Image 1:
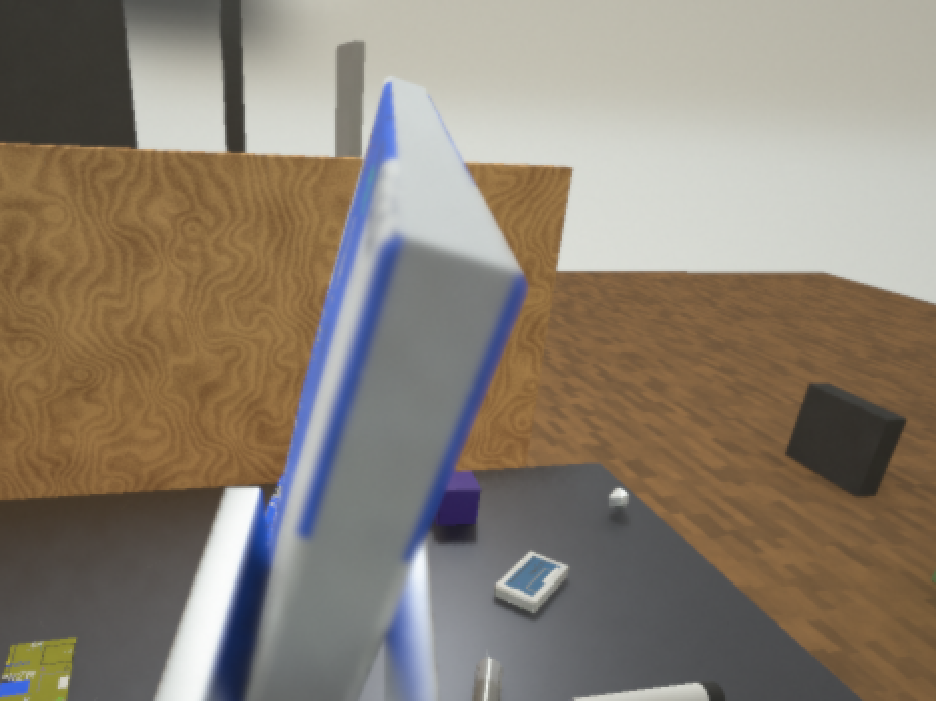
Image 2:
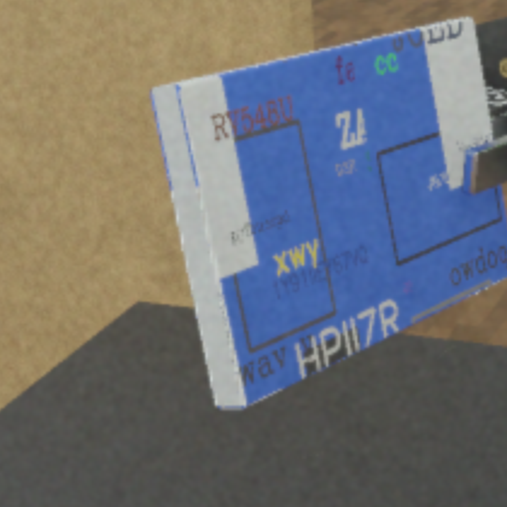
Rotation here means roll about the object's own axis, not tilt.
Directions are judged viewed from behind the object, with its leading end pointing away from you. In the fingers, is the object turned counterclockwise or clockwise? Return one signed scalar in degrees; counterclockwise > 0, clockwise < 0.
-17

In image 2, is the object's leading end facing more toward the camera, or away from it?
Toward
